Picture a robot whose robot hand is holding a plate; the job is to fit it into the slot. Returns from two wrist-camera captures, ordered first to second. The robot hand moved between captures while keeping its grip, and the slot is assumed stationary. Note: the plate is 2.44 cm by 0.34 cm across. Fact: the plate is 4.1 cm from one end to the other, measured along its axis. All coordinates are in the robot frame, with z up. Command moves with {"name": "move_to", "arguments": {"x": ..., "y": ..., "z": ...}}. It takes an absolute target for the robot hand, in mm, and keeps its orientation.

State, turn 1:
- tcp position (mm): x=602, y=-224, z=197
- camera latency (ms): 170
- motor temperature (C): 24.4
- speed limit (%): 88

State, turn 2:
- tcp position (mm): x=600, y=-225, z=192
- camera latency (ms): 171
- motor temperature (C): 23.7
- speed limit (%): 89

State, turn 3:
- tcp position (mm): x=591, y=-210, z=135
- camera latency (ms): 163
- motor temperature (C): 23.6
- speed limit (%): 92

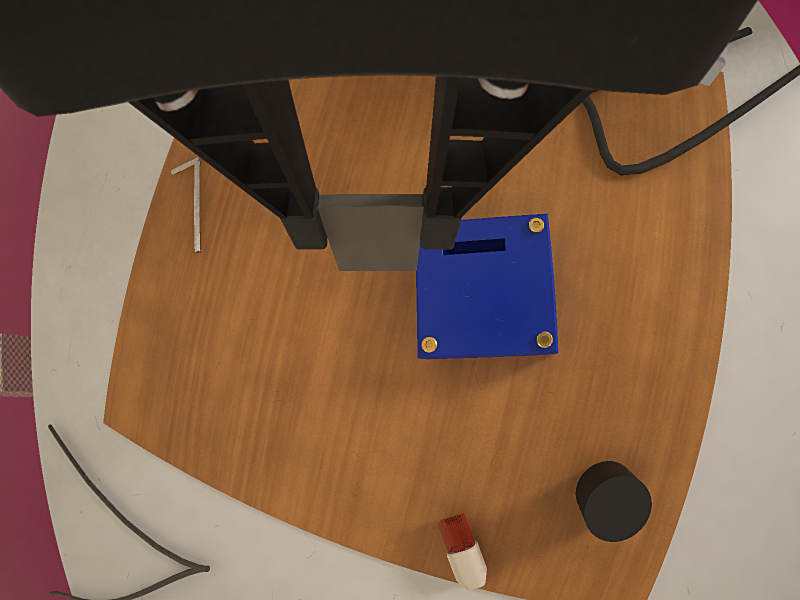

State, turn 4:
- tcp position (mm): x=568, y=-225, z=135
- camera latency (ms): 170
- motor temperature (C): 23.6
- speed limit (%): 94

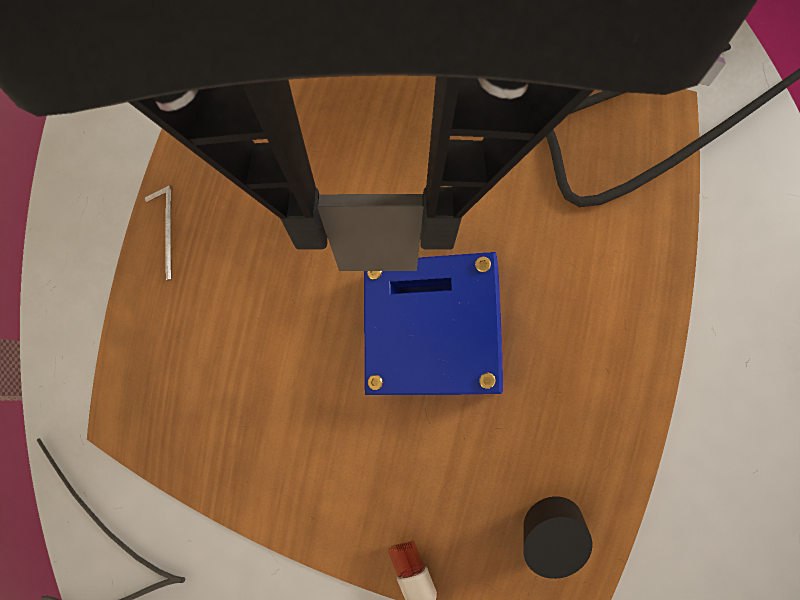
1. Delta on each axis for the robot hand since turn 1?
x=-34, y=-1, z=-62
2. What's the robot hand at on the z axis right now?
135
